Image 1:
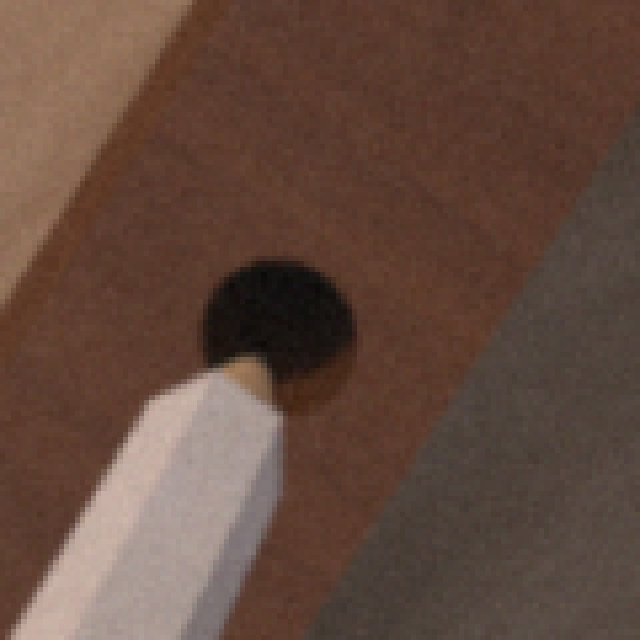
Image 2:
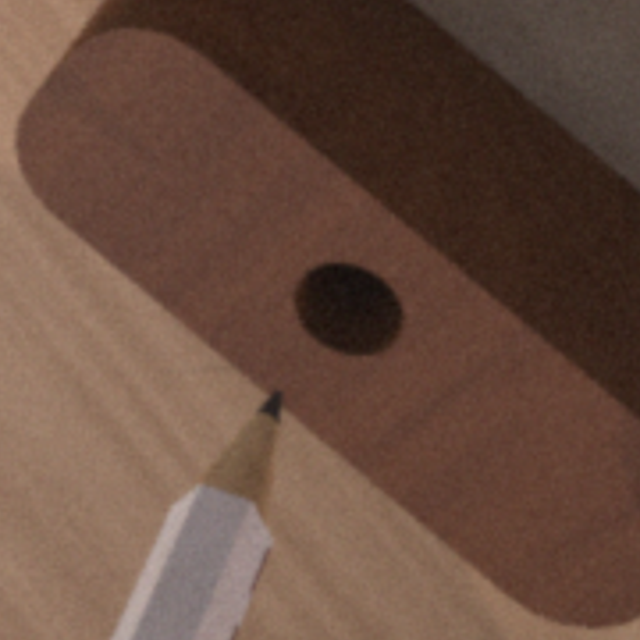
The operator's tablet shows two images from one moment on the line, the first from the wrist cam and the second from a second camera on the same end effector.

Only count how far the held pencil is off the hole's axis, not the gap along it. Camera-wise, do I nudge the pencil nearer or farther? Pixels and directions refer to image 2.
nearer

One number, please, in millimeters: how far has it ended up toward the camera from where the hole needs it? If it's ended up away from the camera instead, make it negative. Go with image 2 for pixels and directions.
-1 mm

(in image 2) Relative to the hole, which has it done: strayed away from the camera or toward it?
away

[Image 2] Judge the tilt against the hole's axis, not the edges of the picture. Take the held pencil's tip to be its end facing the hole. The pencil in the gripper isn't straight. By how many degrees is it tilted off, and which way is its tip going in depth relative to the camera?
7°, tip toward the camera

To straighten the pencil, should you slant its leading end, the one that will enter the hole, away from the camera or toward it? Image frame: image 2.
away

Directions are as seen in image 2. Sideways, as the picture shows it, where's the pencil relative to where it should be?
Too far left

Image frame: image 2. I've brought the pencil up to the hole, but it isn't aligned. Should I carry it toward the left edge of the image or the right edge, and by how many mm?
The right edge, 3 mm
